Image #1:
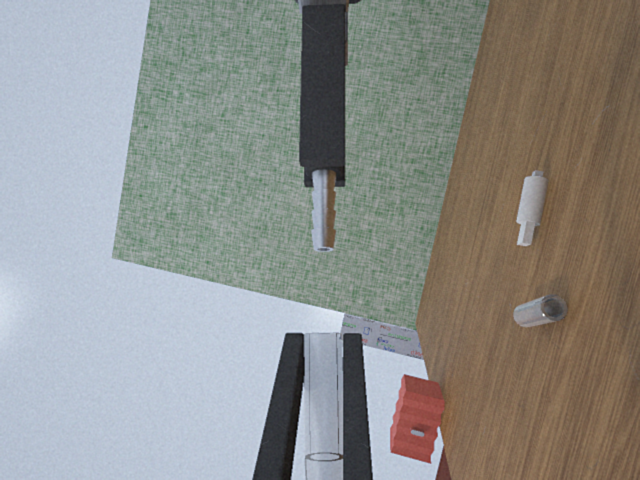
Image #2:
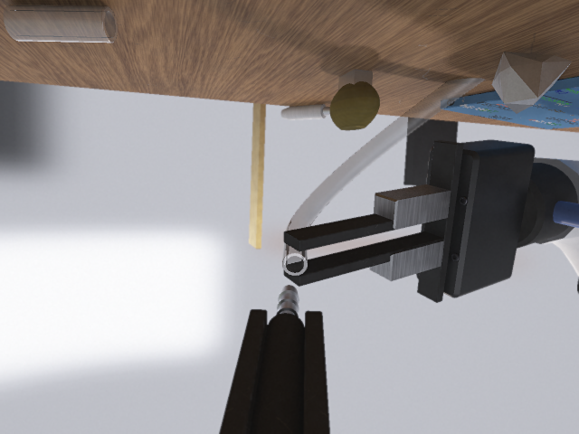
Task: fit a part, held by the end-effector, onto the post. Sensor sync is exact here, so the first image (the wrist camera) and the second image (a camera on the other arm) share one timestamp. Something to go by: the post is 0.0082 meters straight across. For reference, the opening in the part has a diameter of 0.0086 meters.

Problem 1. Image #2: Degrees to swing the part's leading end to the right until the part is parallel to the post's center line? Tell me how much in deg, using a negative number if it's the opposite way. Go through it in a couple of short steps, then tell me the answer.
Leading end at [294, 264]
10 mm back along its center line: [295, 255]
If it were straight, that would be at [295, 256]
The difference has a component of 0.4 px to the left
At about 2.07 px/mm, that's 0.4 / 2.07 = 0.2 mm
Its back end leans asin(0.2 / 10) = 1° that way, so its leading end points to the right
Answer: -1
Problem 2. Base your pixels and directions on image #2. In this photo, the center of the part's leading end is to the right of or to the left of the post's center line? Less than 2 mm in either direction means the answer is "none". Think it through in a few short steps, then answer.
Leading end at [294, 264], post at [289, 292]
Gap along the axis ≈ 26.9 mm
Pushed straight on, it lands at [292, 292]
Its miss has a component of 3.5 px to the right
Scale that way ≈ 2.5 px/mm
Offset = 3.5 / 2.5 = 1.4 mm
Answer: none
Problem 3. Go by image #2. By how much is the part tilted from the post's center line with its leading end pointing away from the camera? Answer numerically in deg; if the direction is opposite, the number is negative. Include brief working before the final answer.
Leading end at [294, 264]
10 mm back along its center line: [295, 255]
If it were straight, that would be at [295, 256]
The difference has a component of 0.4 px nearer to the camera
At about 1.91 px/mm, that's 0.4 / 1.91 = 0.2 mm
Its back end leans asin(0.2 / 10) = 1° that way, so its leading end points further from the camera
Answer: 1
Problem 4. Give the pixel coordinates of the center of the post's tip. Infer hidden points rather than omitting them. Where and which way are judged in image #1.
[323, 249]
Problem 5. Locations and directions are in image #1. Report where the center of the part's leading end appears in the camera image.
[323, 333]
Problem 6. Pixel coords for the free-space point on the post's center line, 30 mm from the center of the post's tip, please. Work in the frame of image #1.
[322, 343]
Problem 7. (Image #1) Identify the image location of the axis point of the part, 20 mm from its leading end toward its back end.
[323, 401]
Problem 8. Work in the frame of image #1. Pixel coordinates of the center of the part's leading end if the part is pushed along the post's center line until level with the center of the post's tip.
[323, 248]
